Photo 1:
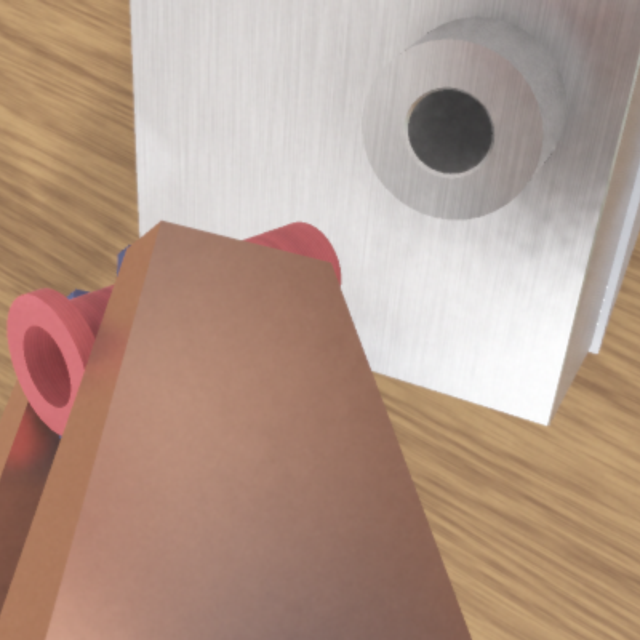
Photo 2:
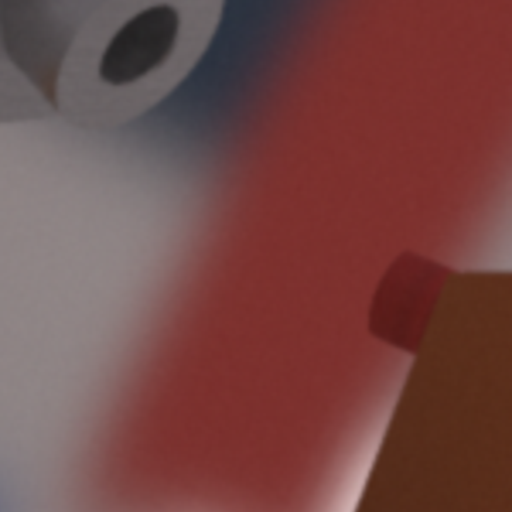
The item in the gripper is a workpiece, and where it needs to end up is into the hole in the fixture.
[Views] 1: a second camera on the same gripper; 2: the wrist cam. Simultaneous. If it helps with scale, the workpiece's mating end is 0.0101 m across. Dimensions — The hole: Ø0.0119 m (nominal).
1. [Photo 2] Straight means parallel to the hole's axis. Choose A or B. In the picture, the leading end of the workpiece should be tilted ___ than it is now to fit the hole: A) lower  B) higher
B
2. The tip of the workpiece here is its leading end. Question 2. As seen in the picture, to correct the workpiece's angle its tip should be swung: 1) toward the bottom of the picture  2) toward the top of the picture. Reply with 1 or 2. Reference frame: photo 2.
2
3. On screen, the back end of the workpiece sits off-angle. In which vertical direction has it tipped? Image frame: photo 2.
Up
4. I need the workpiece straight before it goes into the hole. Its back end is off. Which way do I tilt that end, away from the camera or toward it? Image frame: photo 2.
Away from the camera.
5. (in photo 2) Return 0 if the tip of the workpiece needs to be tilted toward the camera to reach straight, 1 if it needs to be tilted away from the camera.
0
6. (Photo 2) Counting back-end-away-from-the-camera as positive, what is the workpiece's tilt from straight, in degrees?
-7 degrees
